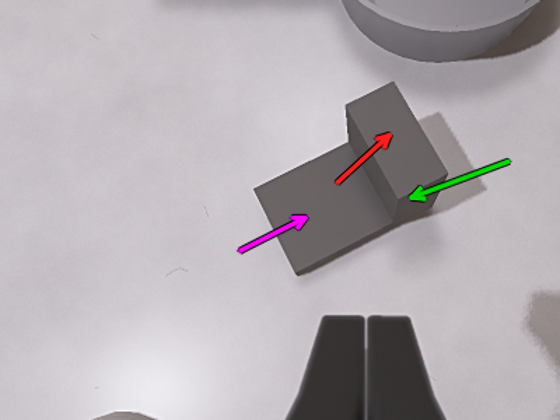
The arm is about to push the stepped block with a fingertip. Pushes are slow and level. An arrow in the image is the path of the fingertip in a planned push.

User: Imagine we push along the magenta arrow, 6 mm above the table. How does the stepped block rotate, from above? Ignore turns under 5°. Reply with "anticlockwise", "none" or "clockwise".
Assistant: none
